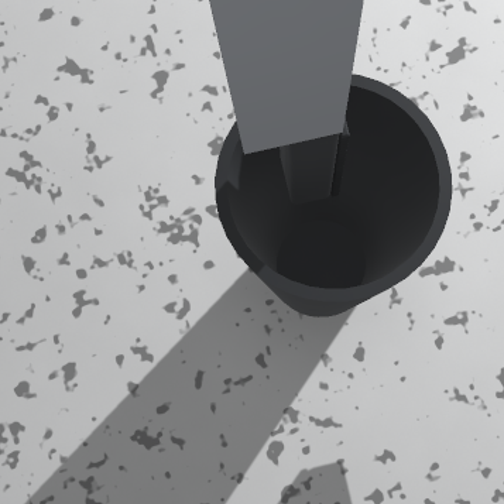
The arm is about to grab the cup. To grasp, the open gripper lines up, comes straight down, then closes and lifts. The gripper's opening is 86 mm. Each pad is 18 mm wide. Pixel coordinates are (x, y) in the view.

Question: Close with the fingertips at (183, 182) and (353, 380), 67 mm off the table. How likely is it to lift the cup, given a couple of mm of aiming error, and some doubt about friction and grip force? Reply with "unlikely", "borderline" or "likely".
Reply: unlikely
